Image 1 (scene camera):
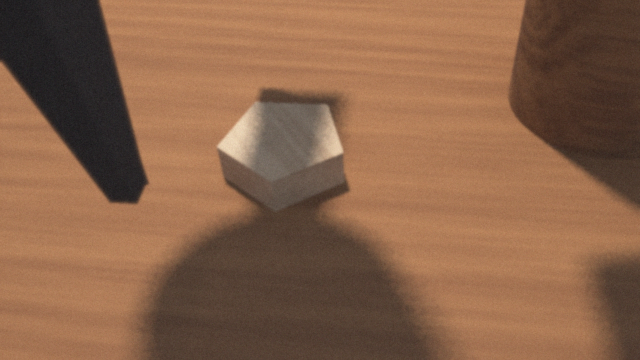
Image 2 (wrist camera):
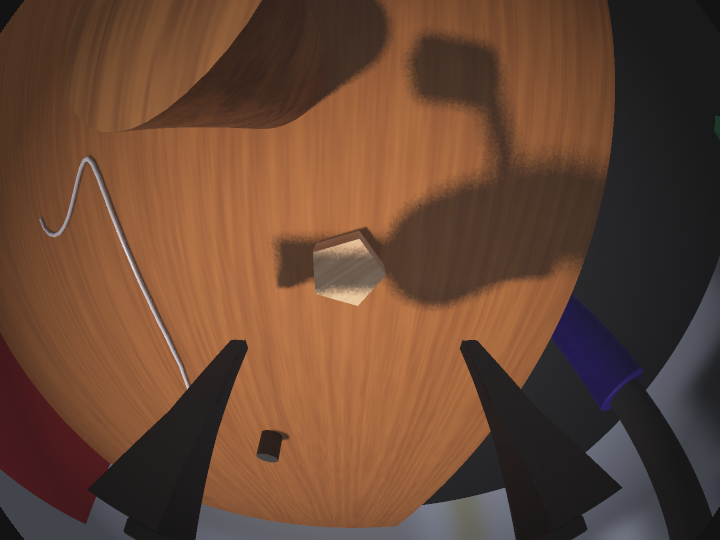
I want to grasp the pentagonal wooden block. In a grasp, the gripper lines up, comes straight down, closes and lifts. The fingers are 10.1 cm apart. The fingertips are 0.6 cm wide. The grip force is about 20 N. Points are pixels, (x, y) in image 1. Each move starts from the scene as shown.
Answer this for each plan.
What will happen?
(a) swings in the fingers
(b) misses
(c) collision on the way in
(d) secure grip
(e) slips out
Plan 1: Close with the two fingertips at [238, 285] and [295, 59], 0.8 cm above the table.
d
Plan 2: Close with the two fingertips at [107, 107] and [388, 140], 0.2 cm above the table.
e
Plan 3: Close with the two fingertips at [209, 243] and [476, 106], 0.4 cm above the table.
c
